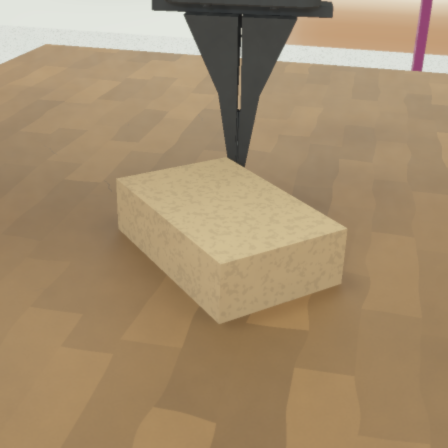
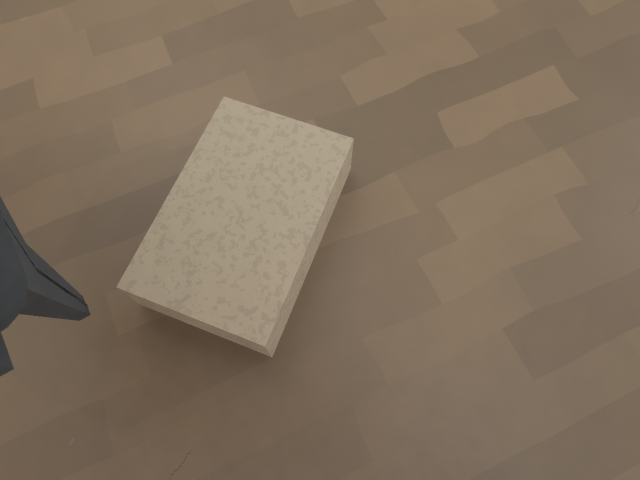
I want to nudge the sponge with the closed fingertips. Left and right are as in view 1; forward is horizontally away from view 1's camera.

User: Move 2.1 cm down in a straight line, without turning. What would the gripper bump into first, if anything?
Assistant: The table
